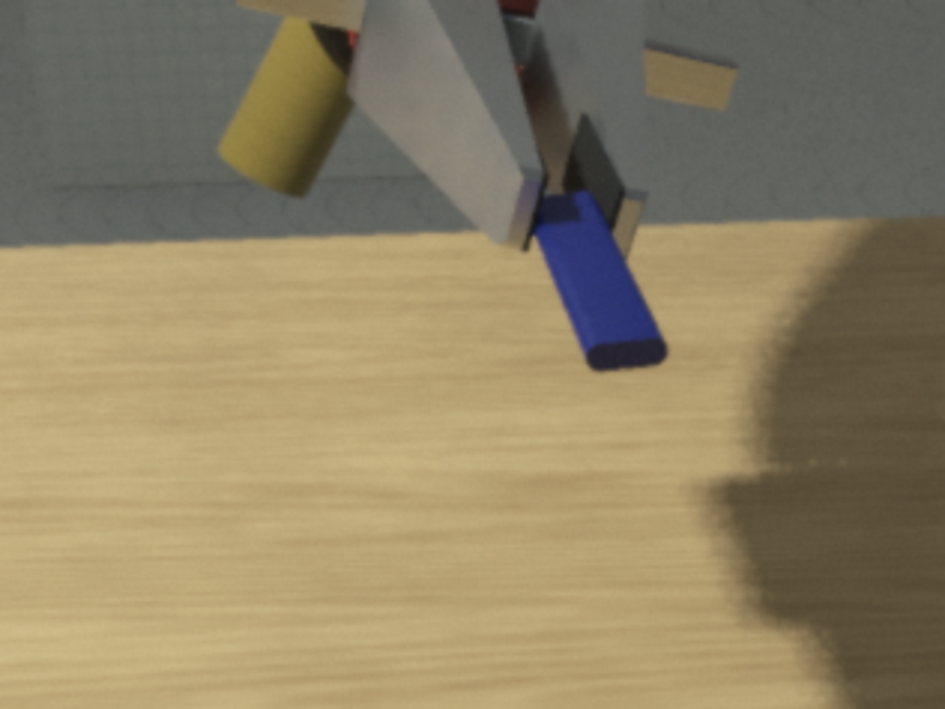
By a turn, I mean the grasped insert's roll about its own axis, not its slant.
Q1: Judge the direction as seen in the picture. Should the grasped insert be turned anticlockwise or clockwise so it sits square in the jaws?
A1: clockwise
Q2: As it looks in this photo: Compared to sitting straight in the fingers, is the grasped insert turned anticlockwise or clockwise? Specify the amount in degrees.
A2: 17 degrees anticlockwise
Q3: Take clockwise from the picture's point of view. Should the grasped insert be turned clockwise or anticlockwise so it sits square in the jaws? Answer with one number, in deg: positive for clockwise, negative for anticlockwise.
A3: 17
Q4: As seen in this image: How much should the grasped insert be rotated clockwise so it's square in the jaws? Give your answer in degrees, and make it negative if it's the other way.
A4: 17
